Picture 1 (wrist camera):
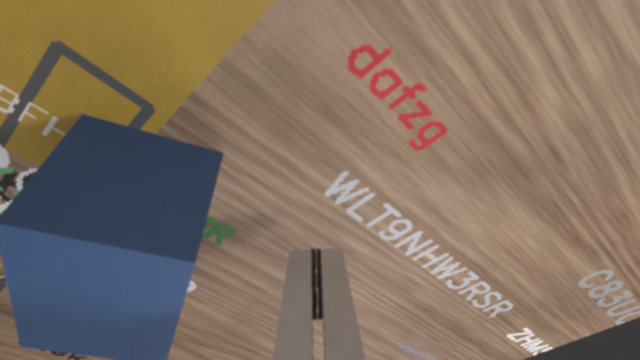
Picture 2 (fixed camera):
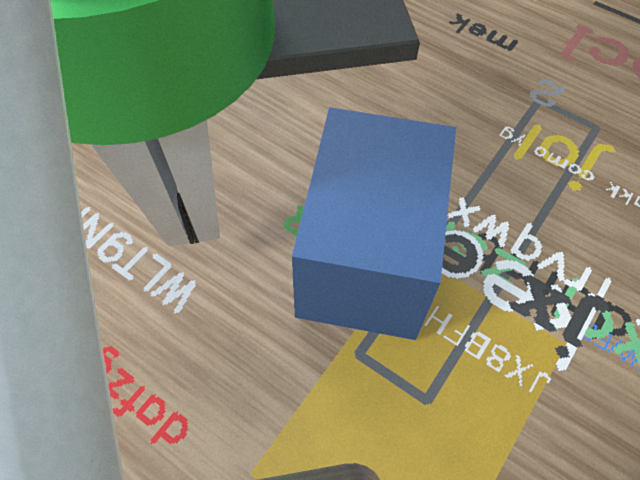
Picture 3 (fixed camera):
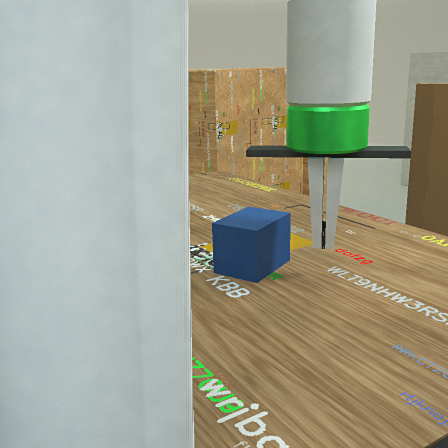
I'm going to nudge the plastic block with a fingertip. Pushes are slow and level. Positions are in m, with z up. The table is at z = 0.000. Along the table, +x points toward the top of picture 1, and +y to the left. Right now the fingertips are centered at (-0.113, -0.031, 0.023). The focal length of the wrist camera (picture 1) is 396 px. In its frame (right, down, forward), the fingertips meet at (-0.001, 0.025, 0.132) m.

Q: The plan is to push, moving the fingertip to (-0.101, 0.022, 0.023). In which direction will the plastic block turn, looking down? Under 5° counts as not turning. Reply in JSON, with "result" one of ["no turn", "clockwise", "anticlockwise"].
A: {"result": "anticlockwise"}

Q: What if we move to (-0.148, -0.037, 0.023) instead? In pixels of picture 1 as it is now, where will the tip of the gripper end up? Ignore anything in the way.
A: (331, 309)
